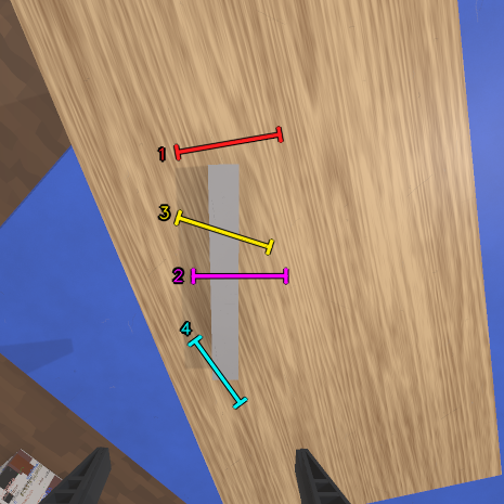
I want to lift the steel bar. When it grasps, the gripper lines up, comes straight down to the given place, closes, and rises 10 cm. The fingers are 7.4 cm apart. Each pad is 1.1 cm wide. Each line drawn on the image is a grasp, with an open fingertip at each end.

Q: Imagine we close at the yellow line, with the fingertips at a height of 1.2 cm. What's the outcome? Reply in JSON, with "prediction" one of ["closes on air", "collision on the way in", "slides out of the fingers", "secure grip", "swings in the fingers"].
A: {"prediction": "swings in the fingers"}
